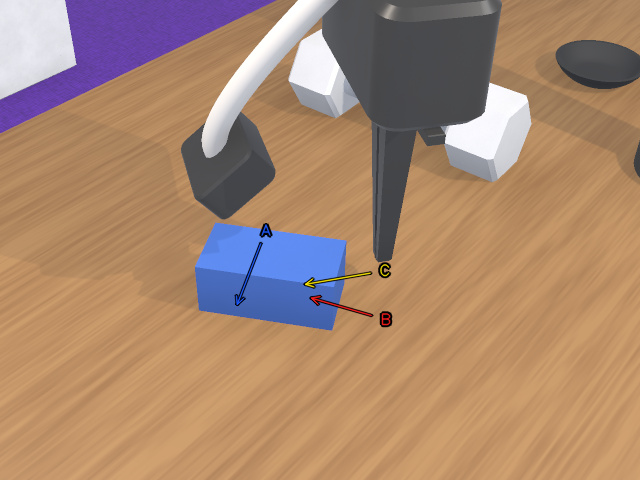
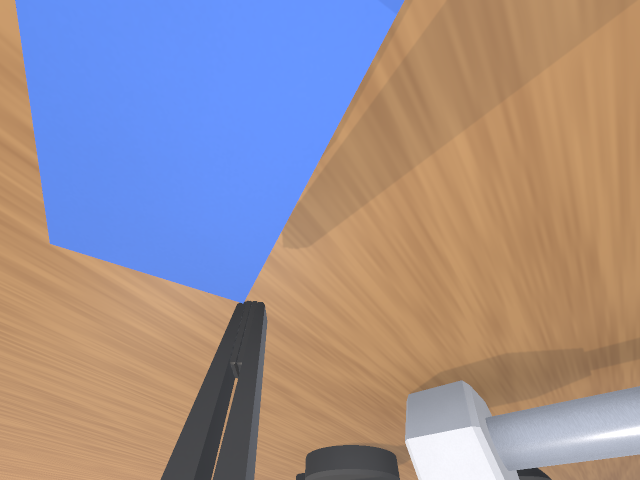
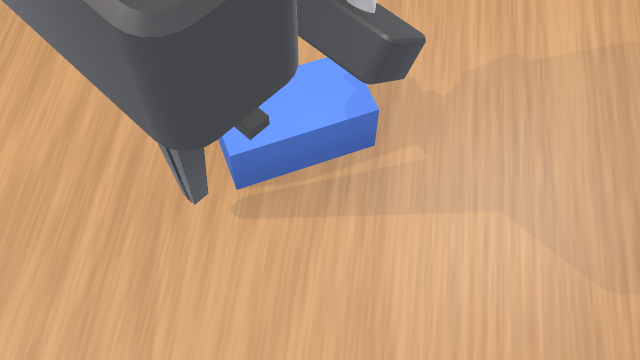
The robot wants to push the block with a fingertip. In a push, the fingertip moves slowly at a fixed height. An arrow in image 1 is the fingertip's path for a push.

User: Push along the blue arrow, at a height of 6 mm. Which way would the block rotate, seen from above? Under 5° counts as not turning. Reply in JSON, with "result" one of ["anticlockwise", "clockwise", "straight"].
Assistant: {"result": "anticlockwise"}
